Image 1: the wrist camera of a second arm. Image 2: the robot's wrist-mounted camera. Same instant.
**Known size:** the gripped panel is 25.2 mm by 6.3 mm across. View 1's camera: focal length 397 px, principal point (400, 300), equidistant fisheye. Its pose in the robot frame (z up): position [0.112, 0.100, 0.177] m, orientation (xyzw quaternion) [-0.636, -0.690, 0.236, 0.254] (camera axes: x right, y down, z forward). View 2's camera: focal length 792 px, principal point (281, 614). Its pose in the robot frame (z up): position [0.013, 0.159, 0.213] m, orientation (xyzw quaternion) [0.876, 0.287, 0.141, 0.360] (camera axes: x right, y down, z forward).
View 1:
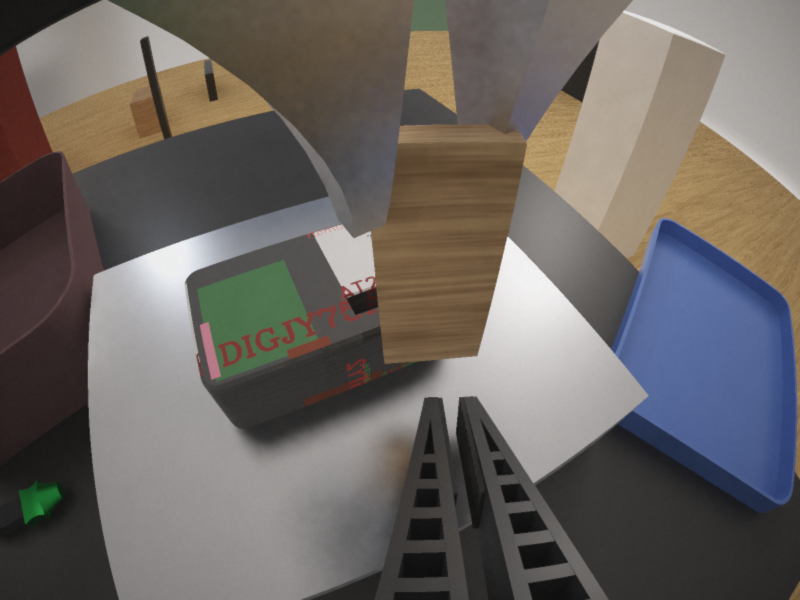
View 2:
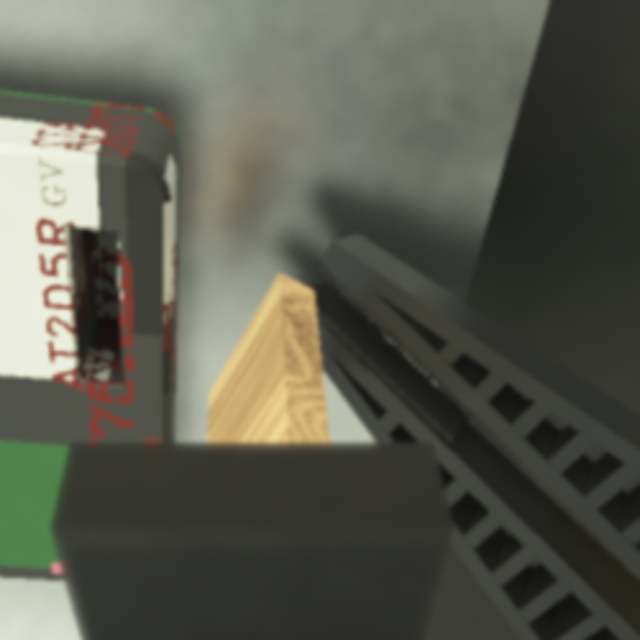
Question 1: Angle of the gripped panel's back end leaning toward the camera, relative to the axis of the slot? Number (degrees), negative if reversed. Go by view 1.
2
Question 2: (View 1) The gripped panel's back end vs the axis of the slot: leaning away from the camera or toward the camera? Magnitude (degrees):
Toward, 2°
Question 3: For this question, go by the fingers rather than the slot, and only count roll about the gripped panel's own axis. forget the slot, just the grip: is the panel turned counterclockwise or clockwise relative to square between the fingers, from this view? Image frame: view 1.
clockwise
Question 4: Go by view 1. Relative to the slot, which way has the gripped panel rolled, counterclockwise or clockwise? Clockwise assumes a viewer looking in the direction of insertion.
Clockwise
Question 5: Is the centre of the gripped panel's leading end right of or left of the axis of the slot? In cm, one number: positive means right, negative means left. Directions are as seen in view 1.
1.39
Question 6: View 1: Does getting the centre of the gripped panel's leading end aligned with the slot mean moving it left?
Yes
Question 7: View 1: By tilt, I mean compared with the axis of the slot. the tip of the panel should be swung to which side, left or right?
left
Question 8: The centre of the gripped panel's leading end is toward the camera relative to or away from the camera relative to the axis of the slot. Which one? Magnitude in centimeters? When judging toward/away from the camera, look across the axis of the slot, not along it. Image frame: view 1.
Toward, 2.34 cm
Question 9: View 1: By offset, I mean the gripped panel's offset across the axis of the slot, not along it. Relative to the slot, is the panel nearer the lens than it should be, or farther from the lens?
Nearer
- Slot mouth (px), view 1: (389, 291)
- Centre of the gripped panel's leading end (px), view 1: (430, 350)
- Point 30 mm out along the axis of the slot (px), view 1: (392, 216)
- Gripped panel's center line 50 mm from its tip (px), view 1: (440, 202)
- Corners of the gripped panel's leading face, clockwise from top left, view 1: (383, 344), (473, 337), (477, 356), (384, 364)
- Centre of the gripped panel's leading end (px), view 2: (258, 344)
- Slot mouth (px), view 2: (97, 312)
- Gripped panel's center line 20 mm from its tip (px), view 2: (260, 416)
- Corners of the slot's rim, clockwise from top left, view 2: (67, 227), (117, 232), (122, 386), (79, 382)
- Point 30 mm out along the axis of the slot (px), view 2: (70, 407)
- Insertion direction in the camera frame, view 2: [-0.04, -0.71, 0.70]
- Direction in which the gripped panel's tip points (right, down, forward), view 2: [-0.03, -0.77, 0.64]
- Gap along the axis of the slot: 0.42 cm
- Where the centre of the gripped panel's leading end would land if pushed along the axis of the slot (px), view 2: (258, 332)
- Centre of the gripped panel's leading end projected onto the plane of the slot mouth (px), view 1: (428, 358)
